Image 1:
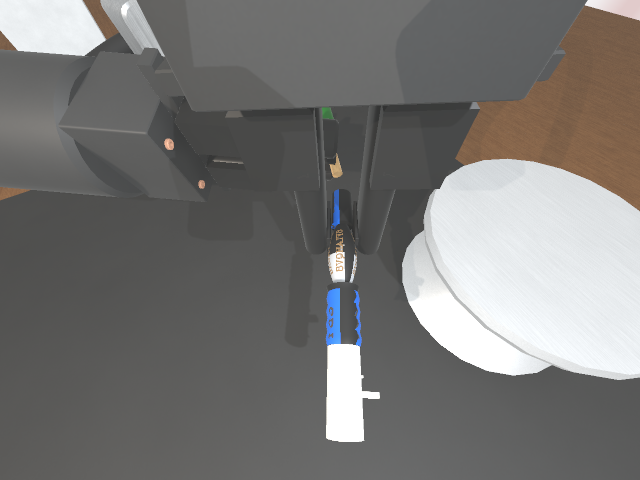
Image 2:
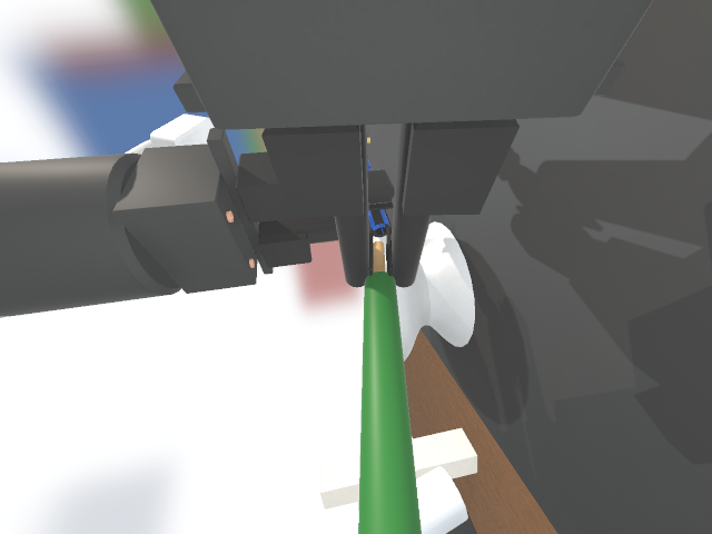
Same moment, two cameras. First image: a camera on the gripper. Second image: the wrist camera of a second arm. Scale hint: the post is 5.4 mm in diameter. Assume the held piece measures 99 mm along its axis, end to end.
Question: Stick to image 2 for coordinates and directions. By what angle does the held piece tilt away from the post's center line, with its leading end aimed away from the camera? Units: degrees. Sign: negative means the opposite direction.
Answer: 15
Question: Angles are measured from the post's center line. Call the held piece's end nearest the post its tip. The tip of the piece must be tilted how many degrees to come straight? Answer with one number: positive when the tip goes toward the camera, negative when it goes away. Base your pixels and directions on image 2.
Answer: +15°
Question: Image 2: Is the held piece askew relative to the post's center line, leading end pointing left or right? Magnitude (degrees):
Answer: right, 11°
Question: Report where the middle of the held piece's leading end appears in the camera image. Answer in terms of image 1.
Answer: (341, 195)
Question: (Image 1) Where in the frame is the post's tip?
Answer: (337, 174)
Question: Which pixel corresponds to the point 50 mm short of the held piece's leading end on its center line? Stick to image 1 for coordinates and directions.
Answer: (342, 286)
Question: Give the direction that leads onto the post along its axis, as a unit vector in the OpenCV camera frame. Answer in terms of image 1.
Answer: [-0.21, -0.92, 0.33]
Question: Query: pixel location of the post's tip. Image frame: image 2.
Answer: (378, 245)
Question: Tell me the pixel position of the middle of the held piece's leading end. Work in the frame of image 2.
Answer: (381, 231)
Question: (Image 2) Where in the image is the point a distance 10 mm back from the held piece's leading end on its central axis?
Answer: (376, 217)
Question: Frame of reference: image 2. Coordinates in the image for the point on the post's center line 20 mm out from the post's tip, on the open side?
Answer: (377, 223)
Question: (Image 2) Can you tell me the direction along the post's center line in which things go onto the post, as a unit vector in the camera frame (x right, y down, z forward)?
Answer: [-0.04, 0.64, -0.76]
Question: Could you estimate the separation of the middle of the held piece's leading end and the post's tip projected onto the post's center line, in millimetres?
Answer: 11.8 mm
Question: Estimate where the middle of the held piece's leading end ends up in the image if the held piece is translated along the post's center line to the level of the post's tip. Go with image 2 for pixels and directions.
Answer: (381, 244)
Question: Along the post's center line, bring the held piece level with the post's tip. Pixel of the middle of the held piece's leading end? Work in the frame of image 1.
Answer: (336, 176)
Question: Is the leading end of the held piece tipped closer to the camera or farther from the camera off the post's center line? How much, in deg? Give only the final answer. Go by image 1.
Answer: farther, 15°
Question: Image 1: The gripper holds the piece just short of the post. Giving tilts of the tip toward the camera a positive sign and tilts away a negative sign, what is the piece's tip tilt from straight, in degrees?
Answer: -15°
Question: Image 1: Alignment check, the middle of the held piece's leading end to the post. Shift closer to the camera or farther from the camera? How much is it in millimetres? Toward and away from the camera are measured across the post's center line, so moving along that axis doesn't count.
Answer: closer, 1.5 mm
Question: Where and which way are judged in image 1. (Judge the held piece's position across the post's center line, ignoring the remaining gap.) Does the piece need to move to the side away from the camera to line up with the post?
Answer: No
